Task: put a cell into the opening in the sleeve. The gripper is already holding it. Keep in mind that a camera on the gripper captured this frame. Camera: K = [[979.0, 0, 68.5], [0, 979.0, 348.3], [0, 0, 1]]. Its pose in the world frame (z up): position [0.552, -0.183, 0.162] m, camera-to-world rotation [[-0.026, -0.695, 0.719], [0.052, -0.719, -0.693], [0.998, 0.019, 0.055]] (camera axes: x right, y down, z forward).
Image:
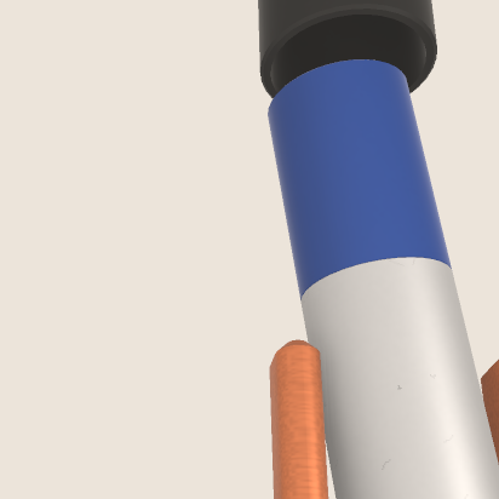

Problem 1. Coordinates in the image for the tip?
[335, 99]

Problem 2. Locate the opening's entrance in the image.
[347, 67]

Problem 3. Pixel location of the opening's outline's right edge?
[426, 56]

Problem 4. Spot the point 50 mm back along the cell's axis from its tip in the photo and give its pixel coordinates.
[411, 463]

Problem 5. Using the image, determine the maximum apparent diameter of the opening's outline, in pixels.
157 px

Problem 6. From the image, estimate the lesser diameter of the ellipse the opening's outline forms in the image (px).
97 px

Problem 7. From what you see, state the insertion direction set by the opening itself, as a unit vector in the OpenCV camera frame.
[0.06, -0.91, 0.40]

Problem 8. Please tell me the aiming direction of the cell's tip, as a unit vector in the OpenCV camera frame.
[-0.08, -0.93, 0.35]

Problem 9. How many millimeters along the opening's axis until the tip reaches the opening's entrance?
3.5 mm

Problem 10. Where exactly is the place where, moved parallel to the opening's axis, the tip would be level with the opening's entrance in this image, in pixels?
[334, 78]

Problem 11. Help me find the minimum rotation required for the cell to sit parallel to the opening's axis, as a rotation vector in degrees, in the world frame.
[3, -7, -3]

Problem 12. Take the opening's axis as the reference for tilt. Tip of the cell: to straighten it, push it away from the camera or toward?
Away

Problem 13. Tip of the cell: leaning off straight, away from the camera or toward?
Toward

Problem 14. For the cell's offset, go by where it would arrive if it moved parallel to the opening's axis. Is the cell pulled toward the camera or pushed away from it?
pushed

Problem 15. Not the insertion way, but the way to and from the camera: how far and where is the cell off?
1.9 mm too far from the camera

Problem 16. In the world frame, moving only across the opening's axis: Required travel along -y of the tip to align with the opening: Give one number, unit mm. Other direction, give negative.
-2.1

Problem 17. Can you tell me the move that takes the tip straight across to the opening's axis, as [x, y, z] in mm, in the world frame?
[-0.9, 2.1, 1.0]

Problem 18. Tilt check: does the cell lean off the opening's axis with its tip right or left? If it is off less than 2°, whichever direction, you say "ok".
left
